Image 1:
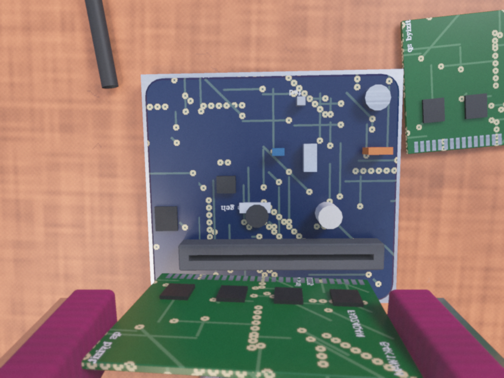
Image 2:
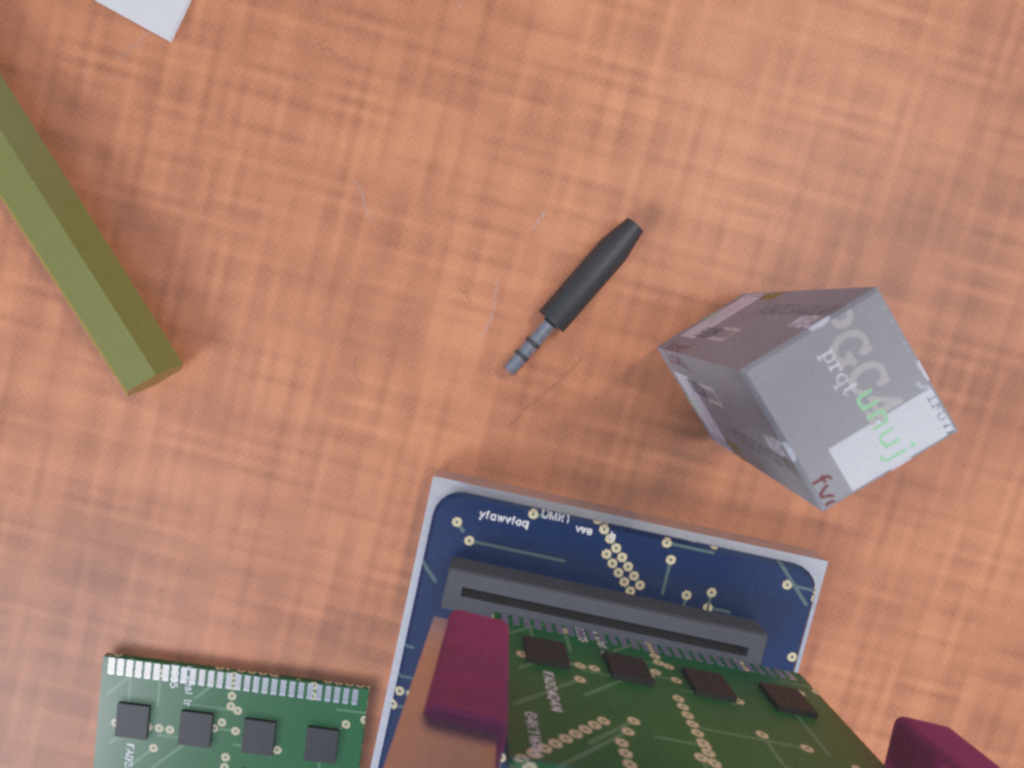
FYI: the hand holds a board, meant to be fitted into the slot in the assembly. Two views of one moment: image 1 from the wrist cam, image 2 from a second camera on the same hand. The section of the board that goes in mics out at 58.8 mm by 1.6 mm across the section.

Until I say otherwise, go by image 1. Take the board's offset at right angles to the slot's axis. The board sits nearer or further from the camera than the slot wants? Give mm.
Further, 2 mm.
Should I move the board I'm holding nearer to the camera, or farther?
I should move it nearer.
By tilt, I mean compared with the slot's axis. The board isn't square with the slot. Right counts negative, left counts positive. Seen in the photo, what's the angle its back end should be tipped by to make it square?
-4°
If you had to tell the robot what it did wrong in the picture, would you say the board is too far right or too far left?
I'd say it's too far left.
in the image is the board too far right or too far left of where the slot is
too far left
